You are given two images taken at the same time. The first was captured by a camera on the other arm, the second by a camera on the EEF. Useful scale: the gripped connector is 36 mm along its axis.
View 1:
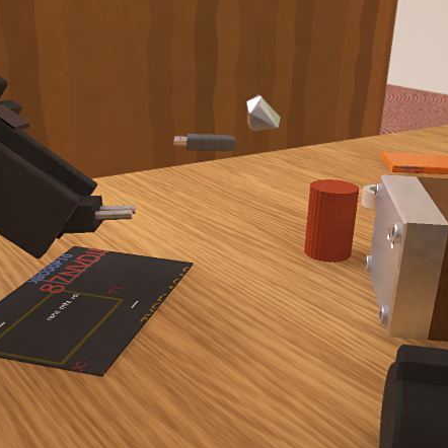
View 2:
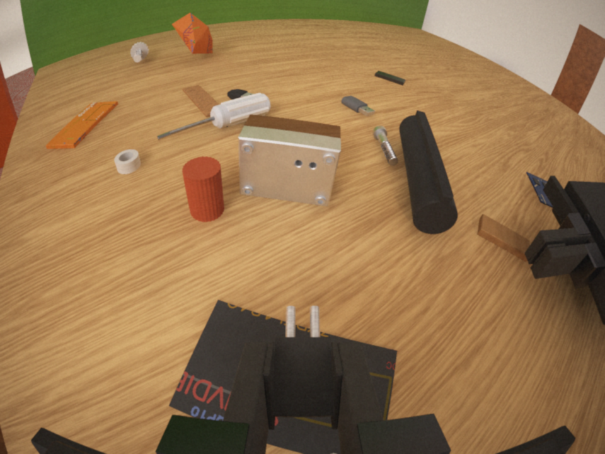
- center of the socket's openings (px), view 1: [390, 237]
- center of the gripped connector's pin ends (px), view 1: [133, 211]
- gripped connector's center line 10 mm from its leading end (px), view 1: [104, 213]
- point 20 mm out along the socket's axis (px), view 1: [332, 234]
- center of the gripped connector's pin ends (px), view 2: [302, 307]
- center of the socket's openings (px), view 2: [305, 164]
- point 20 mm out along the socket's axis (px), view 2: [302, 187]
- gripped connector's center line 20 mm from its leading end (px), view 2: [302, 365]
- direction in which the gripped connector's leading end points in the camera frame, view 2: [0.00, -0.79, 0.62]
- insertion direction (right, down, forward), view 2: [0.09, -0.73, 0.68]
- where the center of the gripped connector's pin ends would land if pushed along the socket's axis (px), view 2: [316, 157]
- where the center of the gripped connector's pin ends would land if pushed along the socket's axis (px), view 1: [395, 228]
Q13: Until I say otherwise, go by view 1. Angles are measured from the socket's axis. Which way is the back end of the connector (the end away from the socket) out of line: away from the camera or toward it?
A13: Toward it
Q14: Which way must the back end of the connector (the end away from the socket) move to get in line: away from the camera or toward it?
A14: Away from the camera
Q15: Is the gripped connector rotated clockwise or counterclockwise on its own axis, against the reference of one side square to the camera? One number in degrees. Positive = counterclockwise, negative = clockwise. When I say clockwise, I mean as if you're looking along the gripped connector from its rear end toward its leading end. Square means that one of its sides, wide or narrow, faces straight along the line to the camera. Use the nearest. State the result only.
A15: -12
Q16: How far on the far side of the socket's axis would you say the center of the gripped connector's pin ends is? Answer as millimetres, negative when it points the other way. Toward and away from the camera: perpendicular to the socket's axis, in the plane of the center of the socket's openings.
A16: -7
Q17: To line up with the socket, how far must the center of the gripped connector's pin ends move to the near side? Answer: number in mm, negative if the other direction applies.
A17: -7
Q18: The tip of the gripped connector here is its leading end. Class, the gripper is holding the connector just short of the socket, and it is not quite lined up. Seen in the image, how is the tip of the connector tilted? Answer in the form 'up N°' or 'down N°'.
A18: up 6°
